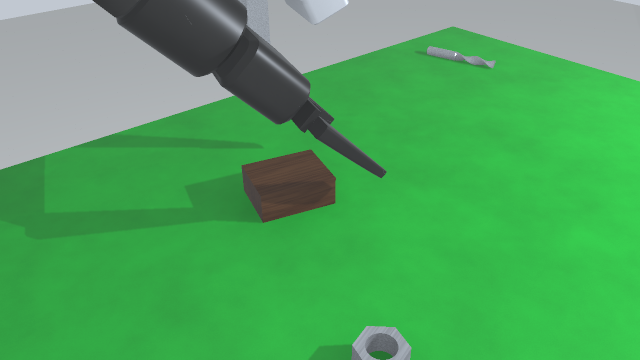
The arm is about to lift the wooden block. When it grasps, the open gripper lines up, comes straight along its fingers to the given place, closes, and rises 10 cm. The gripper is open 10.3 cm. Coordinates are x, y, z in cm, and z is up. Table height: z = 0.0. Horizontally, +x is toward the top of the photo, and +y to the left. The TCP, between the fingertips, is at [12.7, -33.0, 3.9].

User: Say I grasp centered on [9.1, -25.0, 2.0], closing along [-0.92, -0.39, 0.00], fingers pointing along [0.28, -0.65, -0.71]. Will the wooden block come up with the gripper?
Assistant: Yes
